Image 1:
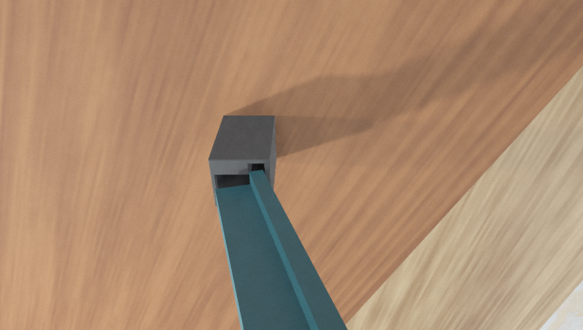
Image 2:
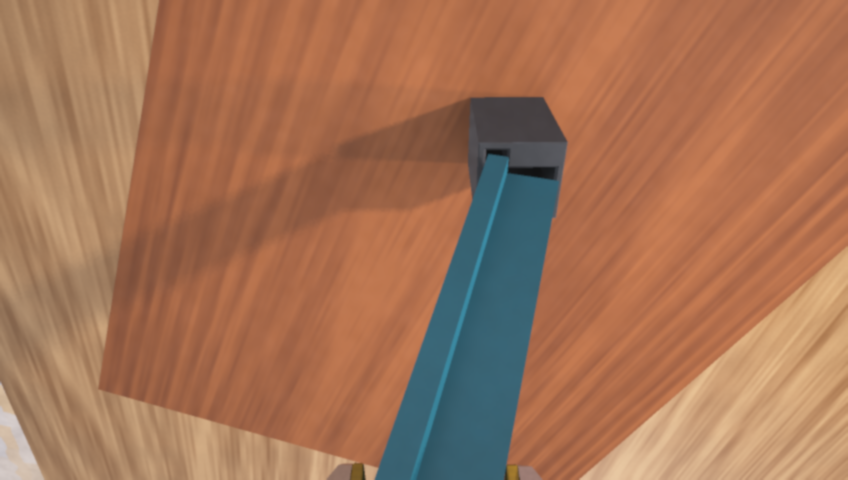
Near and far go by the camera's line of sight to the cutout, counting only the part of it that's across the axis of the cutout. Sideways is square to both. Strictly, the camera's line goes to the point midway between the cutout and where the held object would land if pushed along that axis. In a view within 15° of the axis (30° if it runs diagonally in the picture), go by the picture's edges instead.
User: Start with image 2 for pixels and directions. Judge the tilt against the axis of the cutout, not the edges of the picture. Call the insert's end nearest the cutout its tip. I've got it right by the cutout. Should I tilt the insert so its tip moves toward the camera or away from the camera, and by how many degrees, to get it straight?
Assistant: Tip away from the camera, 7°

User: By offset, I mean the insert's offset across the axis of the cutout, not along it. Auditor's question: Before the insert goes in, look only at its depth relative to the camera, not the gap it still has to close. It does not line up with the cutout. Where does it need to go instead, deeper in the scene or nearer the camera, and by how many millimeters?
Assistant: Deeper in the scene, 1.5 mm

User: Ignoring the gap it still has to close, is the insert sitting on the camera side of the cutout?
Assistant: Yes

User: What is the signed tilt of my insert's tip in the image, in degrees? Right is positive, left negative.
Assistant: 19°

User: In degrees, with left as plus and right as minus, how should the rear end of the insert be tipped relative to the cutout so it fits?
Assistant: -19°

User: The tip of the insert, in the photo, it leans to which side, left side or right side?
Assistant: right
